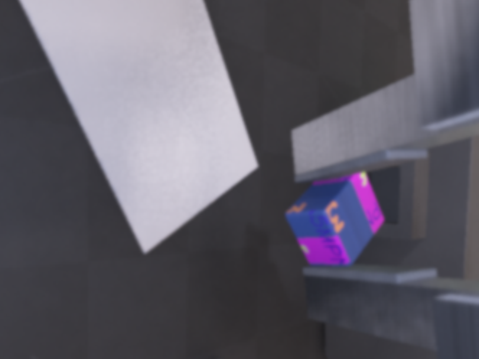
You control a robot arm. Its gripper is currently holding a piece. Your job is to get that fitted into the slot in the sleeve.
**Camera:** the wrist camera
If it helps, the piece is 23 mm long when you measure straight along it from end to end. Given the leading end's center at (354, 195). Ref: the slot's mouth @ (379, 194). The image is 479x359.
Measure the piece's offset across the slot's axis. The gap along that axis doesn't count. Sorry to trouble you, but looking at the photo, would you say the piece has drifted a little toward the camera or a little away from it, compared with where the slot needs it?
toward
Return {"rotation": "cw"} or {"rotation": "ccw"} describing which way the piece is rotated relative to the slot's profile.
{"rotation": "ccw"}
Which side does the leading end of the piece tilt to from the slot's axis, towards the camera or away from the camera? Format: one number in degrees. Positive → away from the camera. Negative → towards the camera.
-1
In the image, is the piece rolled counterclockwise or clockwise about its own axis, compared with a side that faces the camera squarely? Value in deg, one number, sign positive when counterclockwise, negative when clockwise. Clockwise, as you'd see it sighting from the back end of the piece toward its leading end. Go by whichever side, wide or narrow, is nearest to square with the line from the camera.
-36
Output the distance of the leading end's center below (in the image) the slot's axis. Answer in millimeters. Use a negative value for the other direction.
0.1
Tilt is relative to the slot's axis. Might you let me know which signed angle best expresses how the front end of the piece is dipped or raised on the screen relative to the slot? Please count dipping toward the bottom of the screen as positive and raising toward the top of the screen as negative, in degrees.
-32°
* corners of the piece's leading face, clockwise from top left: (326, 173), (362, 168), (382, 217), (347, 219)
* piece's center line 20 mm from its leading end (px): (321, 235)
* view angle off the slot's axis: 27 degrees
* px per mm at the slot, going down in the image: 3.0
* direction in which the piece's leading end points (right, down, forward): [0.54, -0.61, 0.58]
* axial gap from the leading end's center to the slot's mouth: 24.6 mm
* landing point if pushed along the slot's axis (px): (391, 194)
